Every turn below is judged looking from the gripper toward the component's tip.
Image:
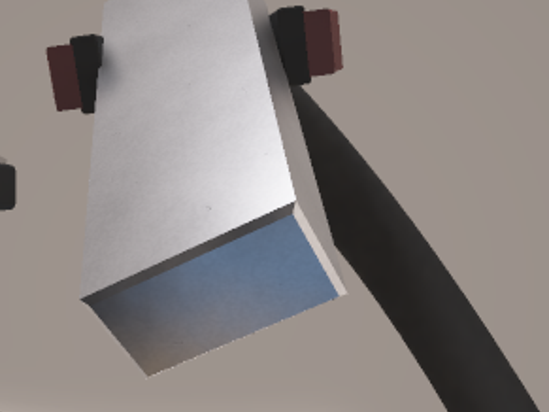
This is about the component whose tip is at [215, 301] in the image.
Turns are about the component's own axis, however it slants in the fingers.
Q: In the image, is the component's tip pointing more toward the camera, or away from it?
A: toward

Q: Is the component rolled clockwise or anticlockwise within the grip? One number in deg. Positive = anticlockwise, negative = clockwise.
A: -21
